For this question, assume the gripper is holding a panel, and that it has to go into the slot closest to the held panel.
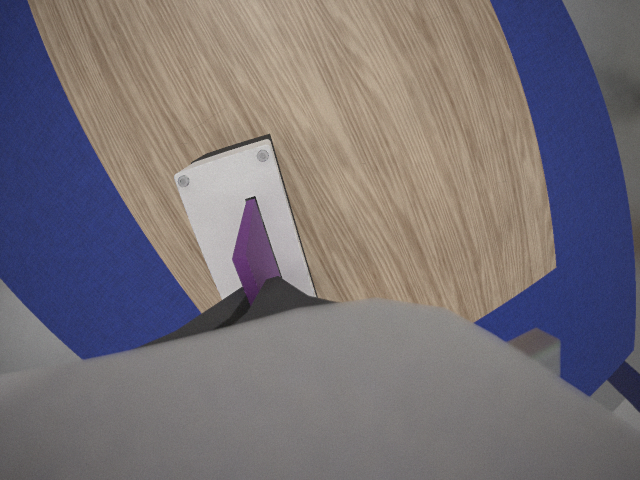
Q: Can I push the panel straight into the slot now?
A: Yes. It's lined up and straight, so slide it straight in.
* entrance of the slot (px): (267, 249)
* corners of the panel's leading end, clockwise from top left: (246, 201), (254, 198), (286, 294), (279, 296)
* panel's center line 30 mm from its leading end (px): (267, 272)
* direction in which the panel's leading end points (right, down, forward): [-0.15, -0.35, 0.92]
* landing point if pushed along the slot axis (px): (267, 249)
